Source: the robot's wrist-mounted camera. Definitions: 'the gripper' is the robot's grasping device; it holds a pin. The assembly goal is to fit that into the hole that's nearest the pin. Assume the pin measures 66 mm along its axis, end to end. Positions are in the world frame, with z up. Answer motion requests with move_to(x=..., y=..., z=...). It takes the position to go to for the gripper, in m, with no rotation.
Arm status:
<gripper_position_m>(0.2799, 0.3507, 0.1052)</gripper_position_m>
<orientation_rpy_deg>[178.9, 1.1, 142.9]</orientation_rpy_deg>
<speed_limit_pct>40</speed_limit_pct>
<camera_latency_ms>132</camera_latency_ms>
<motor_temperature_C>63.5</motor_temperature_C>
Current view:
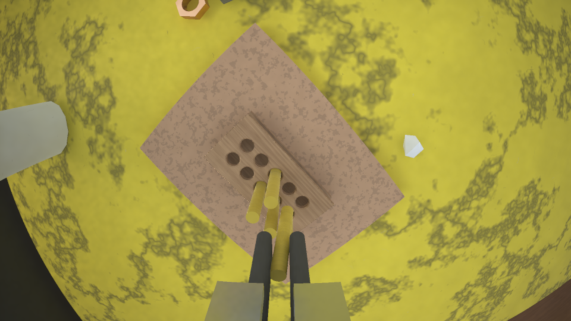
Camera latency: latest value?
132 ms
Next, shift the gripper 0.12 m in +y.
move_to(x=0.2799, y=0.4707, z=0.1052)
